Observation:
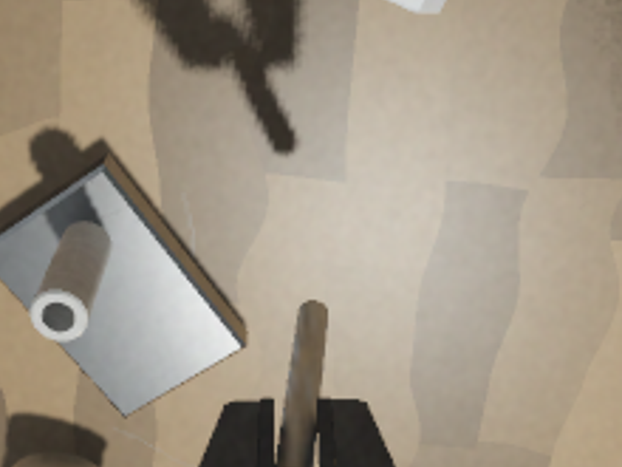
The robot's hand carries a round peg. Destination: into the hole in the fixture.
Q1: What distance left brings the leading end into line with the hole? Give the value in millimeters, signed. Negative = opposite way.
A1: 38.2
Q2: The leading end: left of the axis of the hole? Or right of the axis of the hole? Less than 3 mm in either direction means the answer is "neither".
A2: right
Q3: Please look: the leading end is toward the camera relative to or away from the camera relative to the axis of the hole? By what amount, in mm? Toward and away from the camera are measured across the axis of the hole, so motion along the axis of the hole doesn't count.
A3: toward, 9.1 mm
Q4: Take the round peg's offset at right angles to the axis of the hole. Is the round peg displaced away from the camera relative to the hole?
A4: No
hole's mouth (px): (58, 317)
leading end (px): (313, 313)
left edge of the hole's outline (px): (41, 314)
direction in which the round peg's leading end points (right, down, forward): [0.08, -0.56, 0.82]
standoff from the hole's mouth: 1.3 mm
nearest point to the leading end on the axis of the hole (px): (56, 321)
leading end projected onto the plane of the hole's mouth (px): (313, 310)
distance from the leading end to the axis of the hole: 39.3 mm
